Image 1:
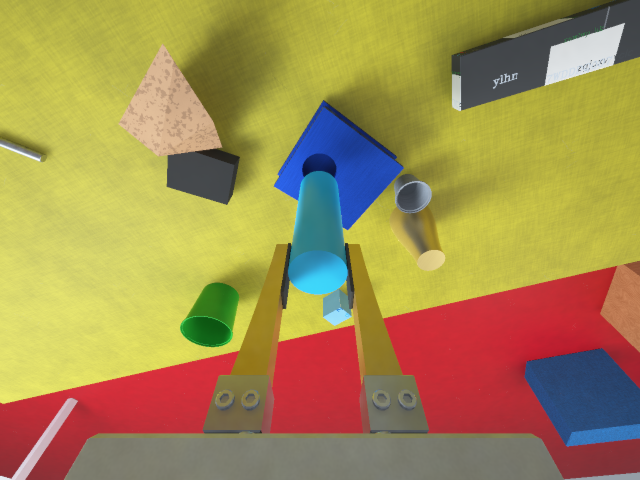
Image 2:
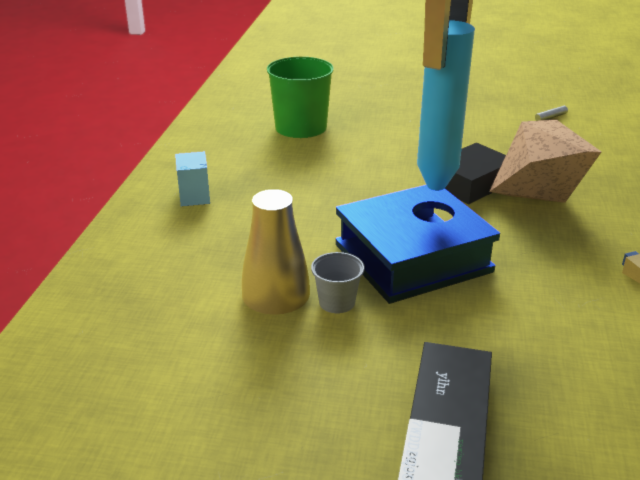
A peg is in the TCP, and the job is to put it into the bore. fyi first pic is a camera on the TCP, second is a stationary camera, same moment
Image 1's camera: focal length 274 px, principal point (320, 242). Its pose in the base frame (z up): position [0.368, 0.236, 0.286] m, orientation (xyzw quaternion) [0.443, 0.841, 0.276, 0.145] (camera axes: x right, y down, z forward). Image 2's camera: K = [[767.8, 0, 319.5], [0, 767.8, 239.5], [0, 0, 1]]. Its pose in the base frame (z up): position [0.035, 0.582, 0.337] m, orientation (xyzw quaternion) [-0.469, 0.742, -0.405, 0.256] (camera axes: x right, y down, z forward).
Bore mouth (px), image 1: (319, 170)
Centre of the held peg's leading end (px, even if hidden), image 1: (319, 179)
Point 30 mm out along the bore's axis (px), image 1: (319, 184)
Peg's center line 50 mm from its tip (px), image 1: (318, 208)
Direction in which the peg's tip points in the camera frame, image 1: [0.00, -0.59, 0.81]
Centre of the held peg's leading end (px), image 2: (436, 186)
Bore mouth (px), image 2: (433, 211)
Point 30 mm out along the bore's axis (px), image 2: (436, 176)
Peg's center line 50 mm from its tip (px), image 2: (442, 124)
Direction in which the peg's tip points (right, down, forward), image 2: [0.00, 0.84, 0.54]
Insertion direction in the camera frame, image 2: [0.00, 0.84, 0.54]
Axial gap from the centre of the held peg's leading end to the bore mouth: 22 mm
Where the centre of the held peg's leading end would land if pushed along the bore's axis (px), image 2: (433, 211)
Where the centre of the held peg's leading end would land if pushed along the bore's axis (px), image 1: (319, 170)
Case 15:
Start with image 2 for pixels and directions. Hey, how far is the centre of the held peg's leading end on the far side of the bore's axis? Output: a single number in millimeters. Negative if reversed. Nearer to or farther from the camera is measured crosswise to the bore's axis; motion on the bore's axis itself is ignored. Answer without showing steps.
0
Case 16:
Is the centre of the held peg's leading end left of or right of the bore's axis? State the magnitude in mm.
0 mm
